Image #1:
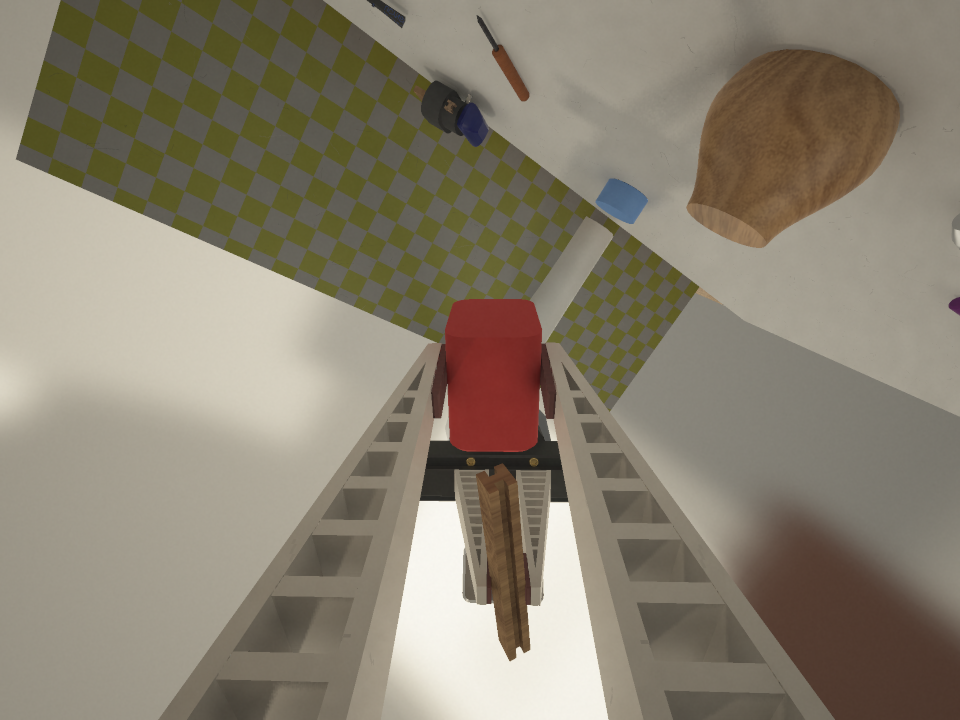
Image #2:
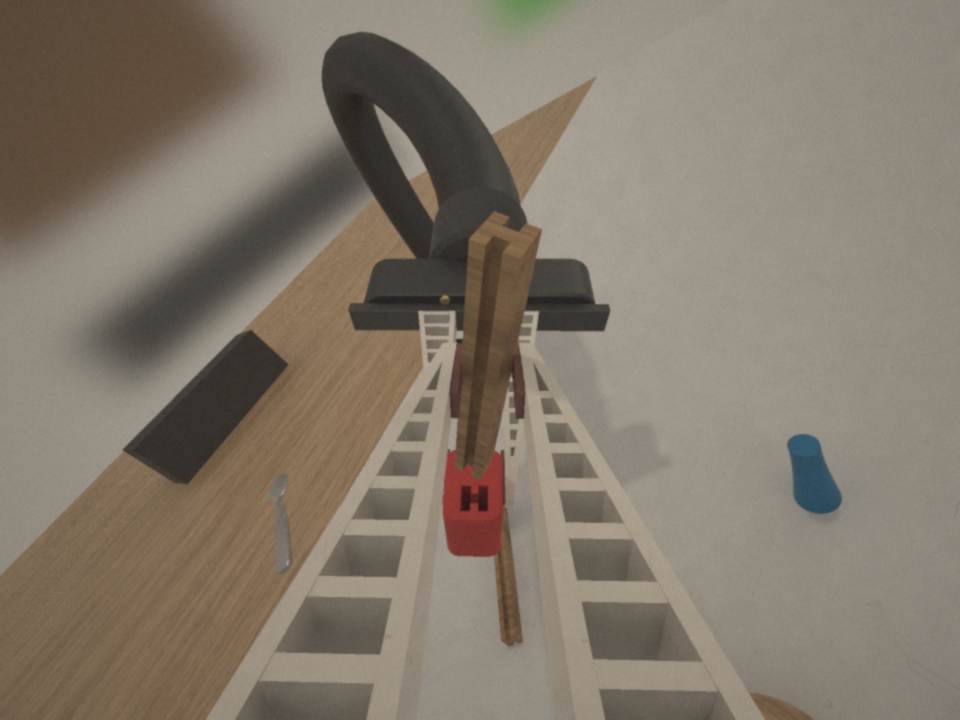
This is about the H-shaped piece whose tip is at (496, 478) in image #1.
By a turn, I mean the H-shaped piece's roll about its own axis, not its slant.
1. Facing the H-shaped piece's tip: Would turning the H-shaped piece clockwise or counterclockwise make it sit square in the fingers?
Clockwise
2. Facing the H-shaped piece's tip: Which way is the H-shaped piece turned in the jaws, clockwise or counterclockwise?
Counterclockwise
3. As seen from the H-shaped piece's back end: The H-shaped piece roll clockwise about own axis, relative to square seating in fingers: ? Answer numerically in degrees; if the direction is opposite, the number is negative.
27
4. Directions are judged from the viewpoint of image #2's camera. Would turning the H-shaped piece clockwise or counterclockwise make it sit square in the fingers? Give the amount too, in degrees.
Counterclockwise, 27°
